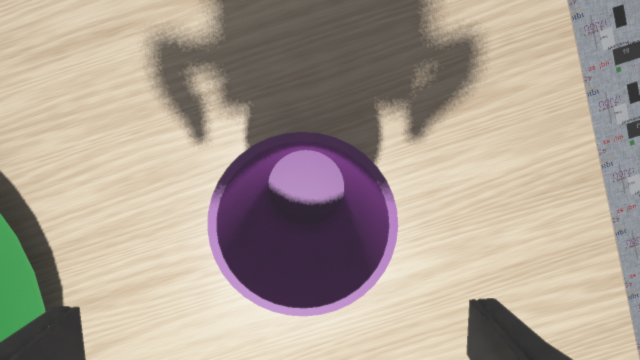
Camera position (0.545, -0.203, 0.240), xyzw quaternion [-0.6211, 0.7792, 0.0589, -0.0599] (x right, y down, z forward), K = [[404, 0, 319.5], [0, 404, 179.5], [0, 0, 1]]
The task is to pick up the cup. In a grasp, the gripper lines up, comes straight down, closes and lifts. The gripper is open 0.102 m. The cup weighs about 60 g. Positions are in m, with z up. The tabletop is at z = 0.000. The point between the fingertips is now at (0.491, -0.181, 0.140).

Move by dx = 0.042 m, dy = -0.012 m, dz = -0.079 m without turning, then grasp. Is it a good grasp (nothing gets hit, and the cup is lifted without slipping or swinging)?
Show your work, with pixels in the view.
Open fingertips: (180, 143) and (410, 141)
Their height above the table: 0.061 m
Way in: clear.
The fingers overlap it by 0.026 m from their tips.
They meet a corner or a slope.
That's too steep for friction to hold.
Answer: No

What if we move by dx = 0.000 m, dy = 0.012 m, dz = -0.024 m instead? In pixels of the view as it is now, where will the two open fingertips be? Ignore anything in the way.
(89, 302) and (405, 296)
